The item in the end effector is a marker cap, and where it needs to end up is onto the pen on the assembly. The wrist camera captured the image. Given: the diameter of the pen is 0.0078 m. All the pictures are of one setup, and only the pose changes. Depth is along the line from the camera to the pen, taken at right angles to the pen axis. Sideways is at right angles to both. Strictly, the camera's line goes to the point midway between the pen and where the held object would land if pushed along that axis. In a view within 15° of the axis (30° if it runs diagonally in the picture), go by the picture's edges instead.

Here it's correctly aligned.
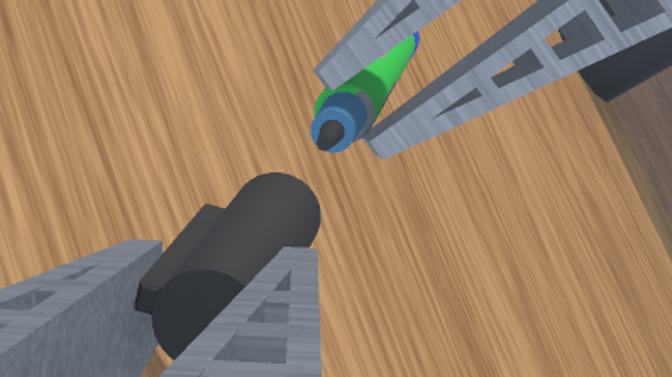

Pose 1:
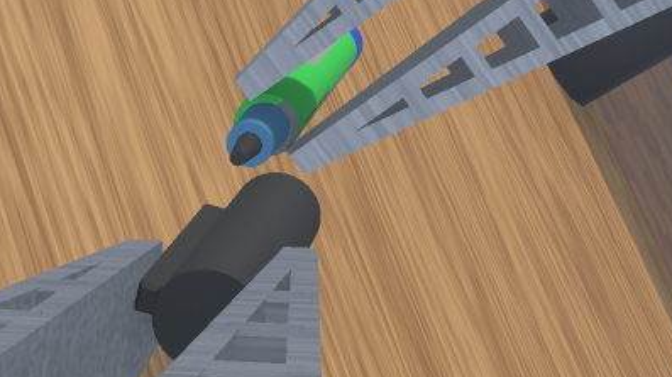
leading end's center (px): (277, 213)
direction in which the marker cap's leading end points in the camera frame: [0.02, -0.18, 0.98]

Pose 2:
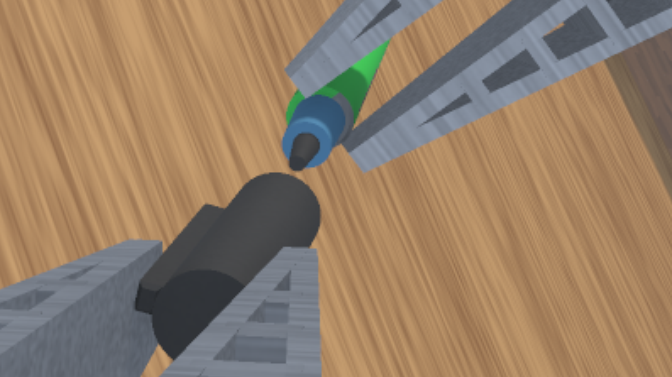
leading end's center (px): (277, 213)
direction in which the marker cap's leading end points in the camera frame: [0.02, -0.18, 0.98]

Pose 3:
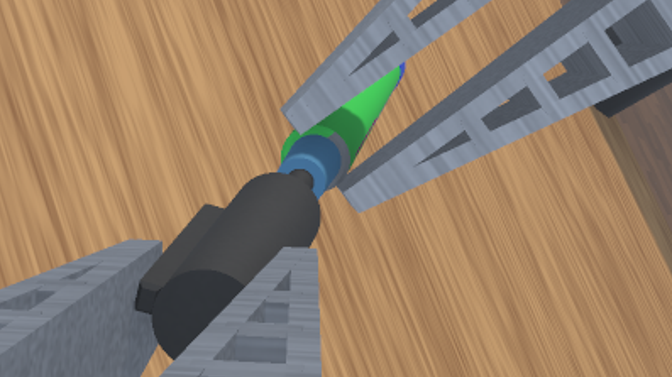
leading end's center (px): (277, 213)
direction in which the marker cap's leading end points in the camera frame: [0.02, -0.18, 0.98]
